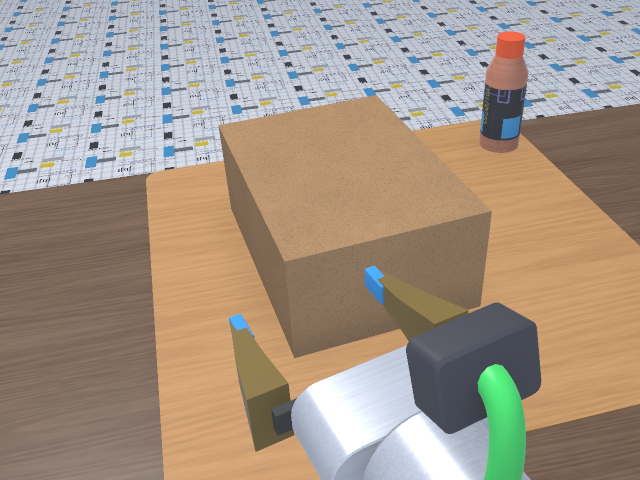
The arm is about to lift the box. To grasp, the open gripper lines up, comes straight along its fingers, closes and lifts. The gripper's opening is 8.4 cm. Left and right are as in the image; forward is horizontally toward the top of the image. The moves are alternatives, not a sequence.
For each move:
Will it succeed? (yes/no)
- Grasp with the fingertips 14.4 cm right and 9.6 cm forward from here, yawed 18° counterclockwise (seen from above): no
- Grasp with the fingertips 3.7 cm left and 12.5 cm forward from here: no
